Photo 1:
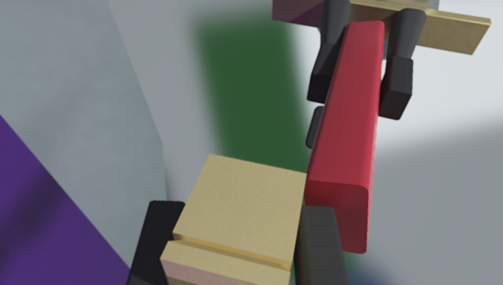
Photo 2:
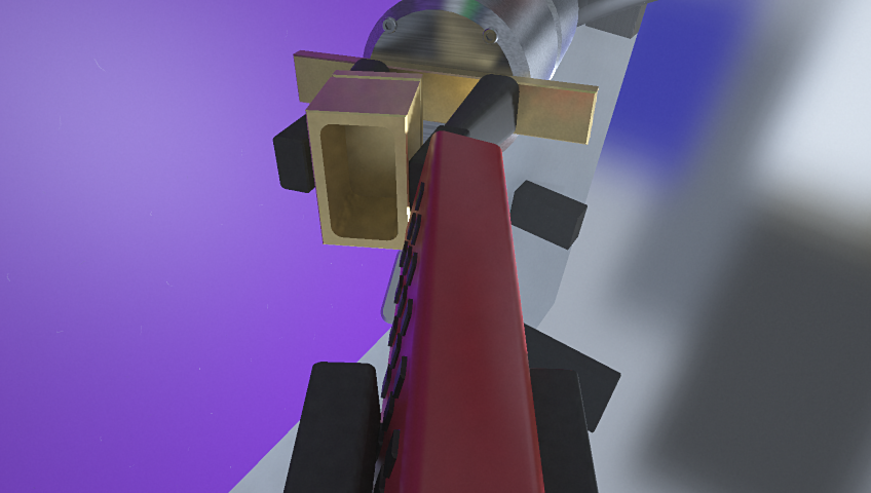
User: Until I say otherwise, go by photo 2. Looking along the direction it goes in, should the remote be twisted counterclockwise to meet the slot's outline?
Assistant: Yes.
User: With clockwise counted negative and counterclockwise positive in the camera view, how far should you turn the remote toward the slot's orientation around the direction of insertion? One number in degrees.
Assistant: +14.1°
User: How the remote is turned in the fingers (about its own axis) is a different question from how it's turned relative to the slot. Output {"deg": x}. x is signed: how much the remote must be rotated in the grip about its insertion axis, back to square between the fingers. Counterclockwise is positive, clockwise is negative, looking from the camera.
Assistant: {"deg": 14.1}
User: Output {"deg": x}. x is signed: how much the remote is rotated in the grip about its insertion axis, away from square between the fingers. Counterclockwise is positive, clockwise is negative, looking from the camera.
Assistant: {"deg": -14.1}
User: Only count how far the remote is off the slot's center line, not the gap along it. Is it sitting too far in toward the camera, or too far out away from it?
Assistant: Too far in toward the camera
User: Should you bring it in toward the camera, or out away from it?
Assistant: Out away from it
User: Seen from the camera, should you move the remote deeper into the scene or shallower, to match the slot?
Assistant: Deeper
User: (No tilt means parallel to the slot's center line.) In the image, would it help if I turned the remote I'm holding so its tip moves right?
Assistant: Yes
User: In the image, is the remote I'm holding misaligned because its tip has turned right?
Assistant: No
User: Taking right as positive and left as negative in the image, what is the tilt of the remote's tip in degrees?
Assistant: -4.4°
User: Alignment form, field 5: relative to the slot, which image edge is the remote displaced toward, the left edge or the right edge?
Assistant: Right edge
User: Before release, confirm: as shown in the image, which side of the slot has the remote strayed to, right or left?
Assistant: Right
